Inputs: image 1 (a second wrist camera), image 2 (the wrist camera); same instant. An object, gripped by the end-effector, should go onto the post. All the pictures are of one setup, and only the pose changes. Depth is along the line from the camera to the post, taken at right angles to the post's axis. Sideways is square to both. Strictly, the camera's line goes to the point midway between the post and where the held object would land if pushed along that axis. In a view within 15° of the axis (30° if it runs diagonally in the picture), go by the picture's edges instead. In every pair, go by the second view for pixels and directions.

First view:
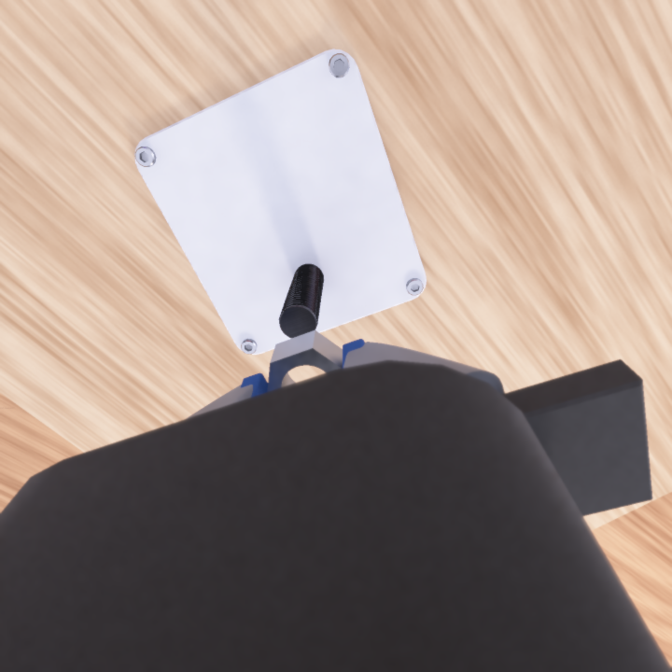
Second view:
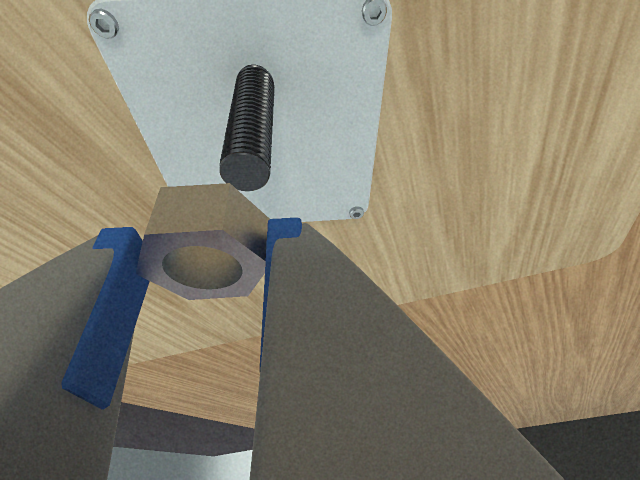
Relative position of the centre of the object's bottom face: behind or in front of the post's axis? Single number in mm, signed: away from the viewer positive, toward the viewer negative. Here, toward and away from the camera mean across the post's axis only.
-3.9
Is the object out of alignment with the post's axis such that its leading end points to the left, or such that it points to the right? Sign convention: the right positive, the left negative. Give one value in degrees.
0
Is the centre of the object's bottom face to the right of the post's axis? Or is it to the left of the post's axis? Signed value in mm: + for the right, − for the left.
-4.9
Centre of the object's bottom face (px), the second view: [211, 223]
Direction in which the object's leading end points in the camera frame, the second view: [-0.06, -0.78, 0.62]
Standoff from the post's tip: 19.8 mm

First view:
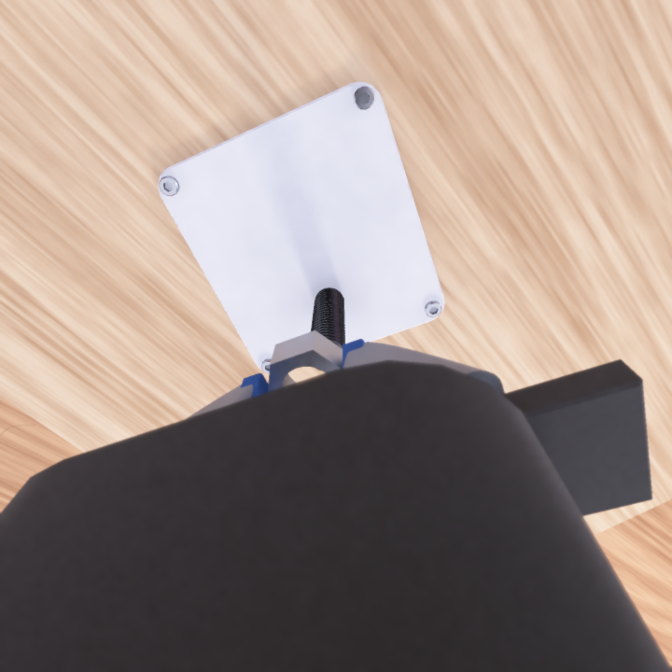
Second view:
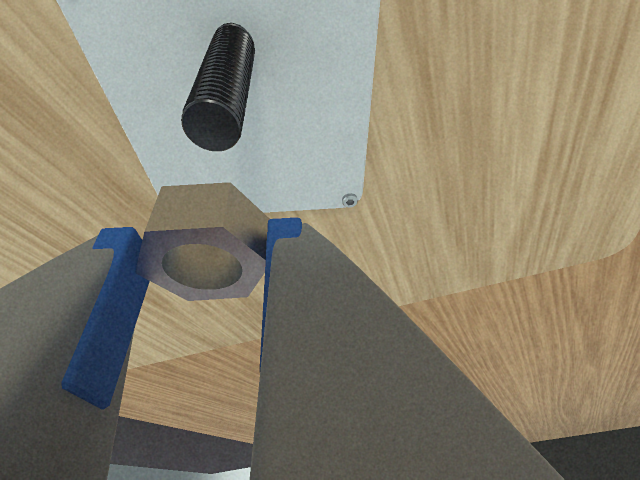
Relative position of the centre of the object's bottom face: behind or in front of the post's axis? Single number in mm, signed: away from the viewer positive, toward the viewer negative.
7.6
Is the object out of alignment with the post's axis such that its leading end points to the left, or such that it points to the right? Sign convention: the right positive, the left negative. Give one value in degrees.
0
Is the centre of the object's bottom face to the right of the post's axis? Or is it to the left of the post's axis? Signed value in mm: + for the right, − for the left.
4.2
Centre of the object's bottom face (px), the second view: [212, 223]
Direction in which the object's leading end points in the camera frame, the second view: [-0.06, -0.76, 0.65]
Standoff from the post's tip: 18.4 mm

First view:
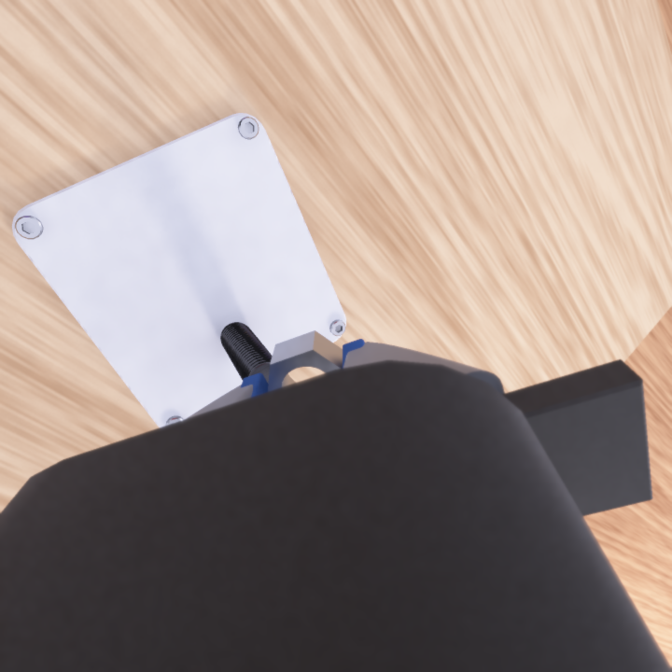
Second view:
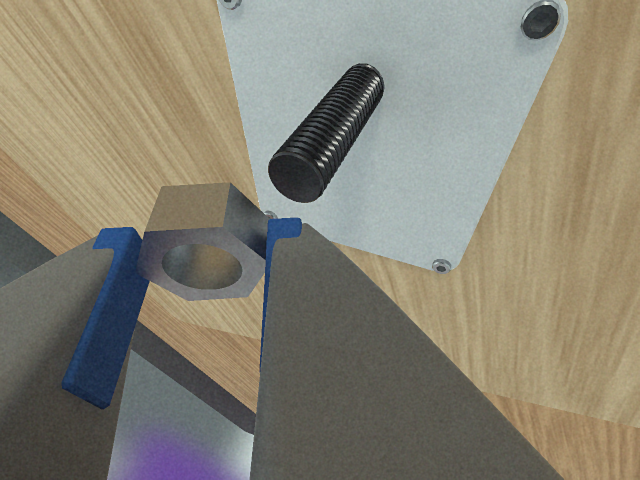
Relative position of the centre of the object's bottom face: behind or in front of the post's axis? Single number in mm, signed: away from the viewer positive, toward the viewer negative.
9.7
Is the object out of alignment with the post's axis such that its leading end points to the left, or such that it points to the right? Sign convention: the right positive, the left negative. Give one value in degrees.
-21
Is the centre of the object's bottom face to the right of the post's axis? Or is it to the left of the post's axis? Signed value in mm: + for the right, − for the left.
-6.6
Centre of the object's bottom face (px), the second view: [212, 223]
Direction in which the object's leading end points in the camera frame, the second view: [-0.06, -0.76, 0.65]
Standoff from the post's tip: 12.6 mm

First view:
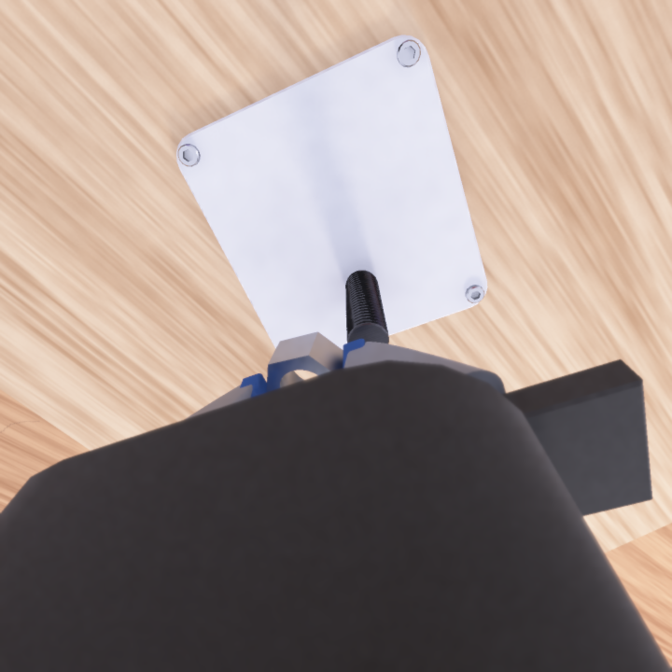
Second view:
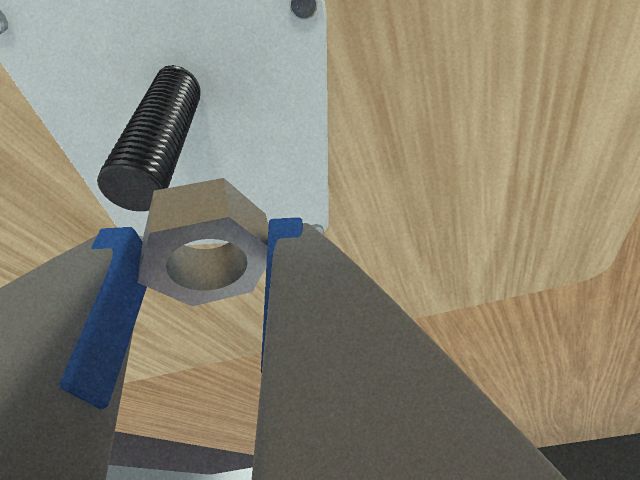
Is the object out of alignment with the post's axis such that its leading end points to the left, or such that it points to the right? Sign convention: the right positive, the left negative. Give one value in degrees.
-9
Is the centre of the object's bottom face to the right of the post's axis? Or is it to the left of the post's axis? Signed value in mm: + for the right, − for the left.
14.0
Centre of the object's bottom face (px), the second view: [205, 225]
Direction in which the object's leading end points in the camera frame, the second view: [-0.27, -0.70, 0.66]
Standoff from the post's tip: 7.5 mm
